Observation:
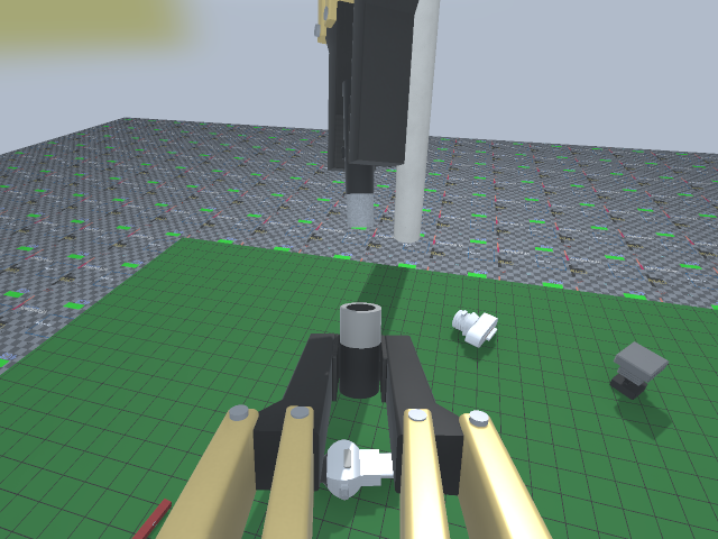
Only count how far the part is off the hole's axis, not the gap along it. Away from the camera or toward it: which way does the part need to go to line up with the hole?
toward
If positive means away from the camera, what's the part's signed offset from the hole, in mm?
+6.4 mm
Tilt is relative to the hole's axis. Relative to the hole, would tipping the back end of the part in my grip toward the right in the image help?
Yes
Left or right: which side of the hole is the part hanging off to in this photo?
left
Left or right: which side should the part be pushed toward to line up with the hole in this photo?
right
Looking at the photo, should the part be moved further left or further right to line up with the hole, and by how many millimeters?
Further right, 0.7 mm
